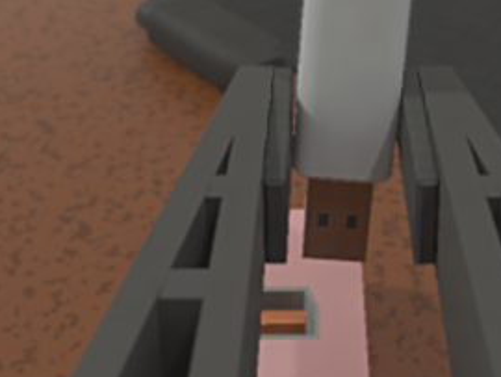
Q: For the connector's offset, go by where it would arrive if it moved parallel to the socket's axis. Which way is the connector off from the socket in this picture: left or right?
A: right
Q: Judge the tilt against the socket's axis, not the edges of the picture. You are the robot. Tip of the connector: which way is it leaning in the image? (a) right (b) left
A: b
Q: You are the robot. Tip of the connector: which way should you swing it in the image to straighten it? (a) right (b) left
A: a
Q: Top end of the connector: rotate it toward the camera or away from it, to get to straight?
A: Toward
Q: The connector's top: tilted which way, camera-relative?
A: Away from the camera.
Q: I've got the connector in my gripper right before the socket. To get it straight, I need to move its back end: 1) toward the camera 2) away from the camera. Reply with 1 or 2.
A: 1
